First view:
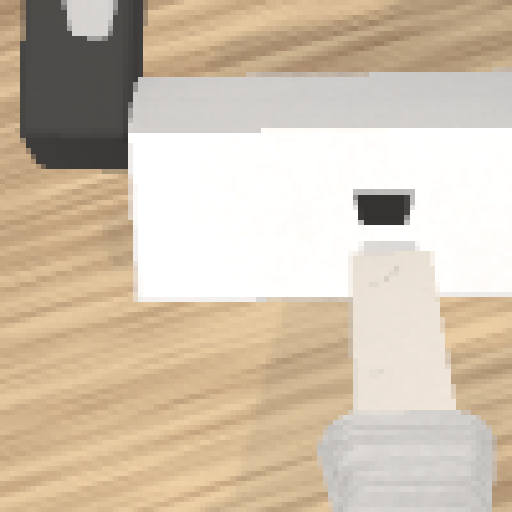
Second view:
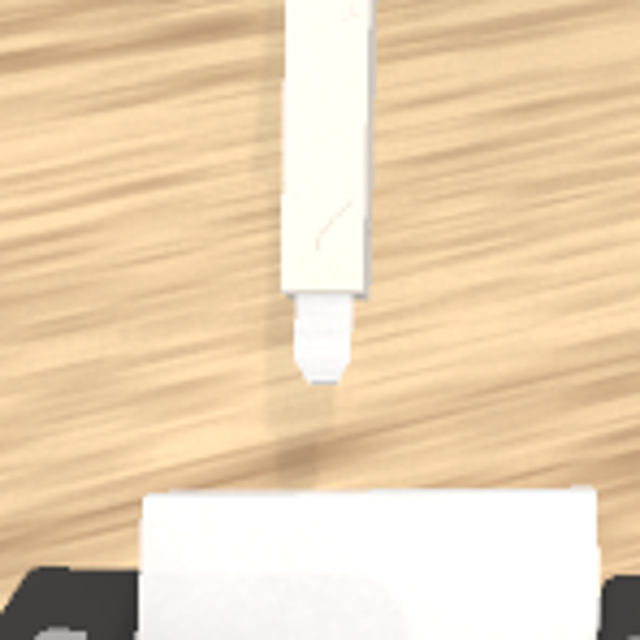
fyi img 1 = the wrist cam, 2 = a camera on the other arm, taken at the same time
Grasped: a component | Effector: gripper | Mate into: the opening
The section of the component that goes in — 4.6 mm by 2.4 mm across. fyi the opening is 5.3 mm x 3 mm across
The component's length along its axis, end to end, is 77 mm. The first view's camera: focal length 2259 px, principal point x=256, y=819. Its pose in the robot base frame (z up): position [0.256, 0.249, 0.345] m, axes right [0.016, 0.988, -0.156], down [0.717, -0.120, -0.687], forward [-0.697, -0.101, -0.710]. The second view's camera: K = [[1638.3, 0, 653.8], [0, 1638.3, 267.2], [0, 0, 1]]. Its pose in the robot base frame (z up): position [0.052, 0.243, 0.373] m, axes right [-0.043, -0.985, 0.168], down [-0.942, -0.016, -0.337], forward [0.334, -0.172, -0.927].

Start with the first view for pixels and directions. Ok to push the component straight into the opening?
Yes. It's lined up and straight, so slide it straight in.

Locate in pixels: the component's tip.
x=387, y=247

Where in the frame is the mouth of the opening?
x=383, y=208

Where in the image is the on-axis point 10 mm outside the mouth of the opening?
x=388, y=252

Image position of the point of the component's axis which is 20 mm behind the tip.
x=396, y=344

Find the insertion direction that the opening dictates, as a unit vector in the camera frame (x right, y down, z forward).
[0.01, -0.58, 0.81]

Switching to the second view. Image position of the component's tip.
x=324, y=383

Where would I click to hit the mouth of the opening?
x=321, y=492

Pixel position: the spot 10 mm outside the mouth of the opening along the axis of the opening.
x=324, y=369

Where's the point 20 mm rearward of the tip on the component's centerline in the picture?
x=329, y=144

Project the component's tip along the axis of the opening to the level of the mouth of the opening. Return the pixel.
x=322, y=492

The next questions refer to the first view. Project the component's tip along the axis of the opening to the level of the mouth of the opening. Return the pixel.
x=383, y=209
